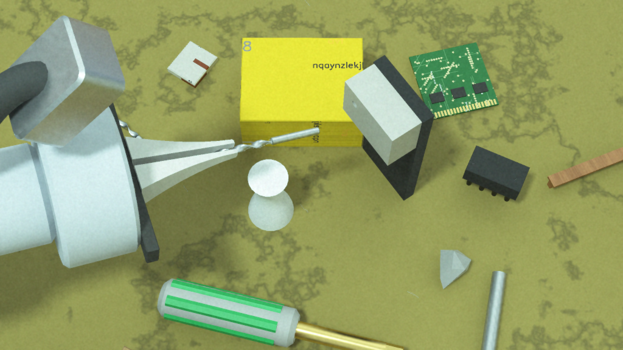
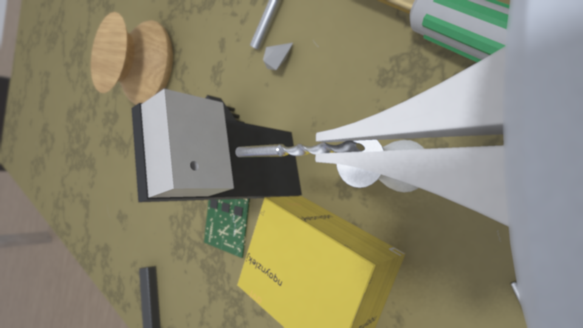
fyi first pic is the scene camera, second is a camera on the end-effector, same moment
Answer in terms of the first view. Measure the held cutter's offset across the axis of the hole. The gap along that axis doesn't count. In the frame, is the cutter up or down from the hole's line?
It's down from the line in the frame.
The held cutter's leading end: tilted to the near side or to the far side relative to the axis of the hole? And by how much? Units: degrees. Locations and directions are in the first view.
Far side, 4.9°
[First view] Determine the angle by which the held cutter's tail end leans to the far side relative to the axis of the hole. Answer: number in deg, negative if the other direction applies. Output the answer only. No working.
-4.9
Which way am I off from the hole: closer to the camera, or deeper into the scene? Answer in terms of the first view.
Deeper into the scene.
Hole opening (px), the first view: (354, 104)
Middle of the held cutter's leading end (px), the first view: (318, 130)
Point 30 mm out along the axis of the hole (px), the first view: (305, 134)
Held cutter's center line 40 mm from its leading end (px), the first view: (244, 147)
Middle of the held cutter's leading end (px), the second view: (239, 152)
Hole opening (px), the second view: (194, 165)
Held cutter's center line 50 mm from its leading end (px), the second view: (339, 147)
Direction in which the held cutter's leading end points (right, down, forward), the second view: [-0.64, 0.00, 0.77]
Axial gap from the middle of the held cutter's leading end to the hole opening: 22 mm
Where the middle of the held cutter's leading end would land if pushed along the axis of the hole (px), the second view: (203, 166)
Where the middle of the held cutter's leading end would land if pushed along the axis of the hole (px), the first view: (354, 108)
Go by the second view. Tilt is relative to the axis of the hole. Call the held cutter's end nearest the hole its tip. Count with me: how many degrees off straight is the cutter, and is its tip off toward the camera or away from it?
15.5 degrees, away from the camera.
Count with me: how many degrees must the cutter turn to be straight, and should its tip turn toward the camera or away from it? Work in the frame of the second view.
15.5 degrees, toward the camera.
